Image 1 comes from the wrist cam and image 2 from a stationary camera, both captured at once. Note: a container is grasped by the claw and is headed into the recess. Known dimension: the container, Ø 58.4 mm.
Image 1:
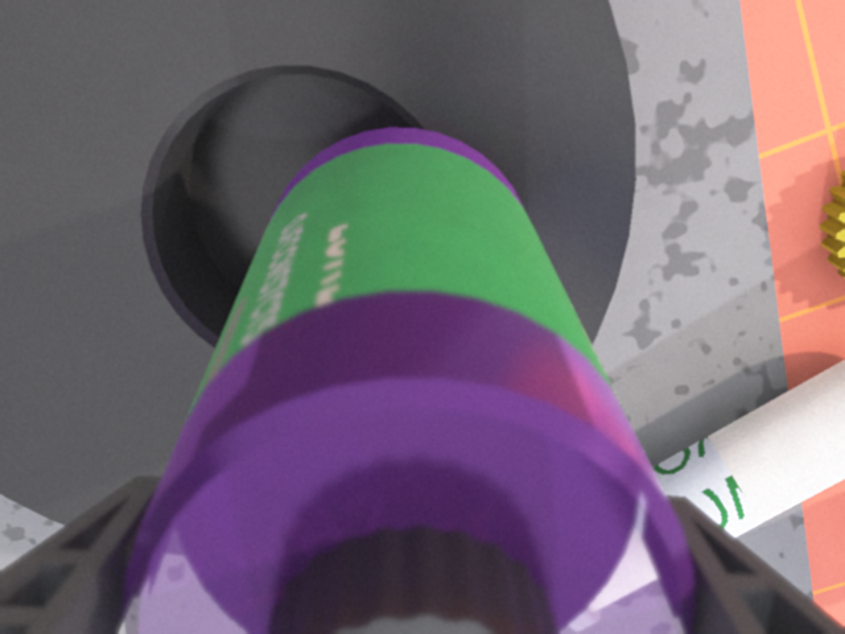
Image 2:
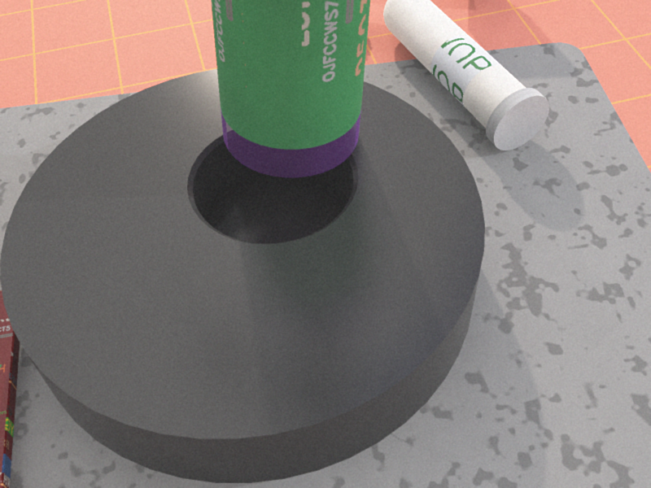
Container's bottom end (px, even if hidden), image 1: (399, 257)
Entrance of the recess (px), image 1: (300, 230)
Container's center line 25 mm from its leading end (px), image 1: (401, 300)
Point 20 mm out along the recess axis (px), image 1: (287, 254)
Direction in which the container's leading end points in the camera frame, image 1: [-0.03, -0.40, 0.92]
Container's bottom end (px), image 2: (291, 133)
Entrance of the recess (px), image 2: (272, 177)
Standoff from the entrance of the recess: 4.4 mm
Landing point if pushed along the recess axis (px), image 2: (291, 141)
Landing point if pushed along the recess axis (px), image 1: (400, 252)

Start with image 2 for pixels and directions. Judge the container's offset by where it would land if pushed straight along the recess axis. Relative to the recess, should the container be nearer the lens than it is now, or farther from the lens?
Nearer

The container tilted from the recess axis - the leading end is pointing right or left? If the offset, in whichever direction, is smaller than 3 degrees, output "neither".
Left

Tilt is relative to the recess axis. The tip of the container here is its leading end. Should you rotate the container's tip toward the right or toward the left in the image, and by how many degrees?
Toward the right, 4°

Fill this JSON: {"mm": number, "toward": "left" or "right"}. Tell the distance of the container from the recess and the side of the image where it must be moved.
{"mm": 10.0, "toward": "left"}

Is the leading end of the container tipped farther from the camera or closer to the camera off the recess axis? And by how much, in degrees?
1 degree closer

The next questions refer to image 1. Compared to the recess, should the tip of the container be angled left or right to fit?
Right.

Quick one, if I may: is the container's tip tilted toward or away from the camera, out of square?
Toward
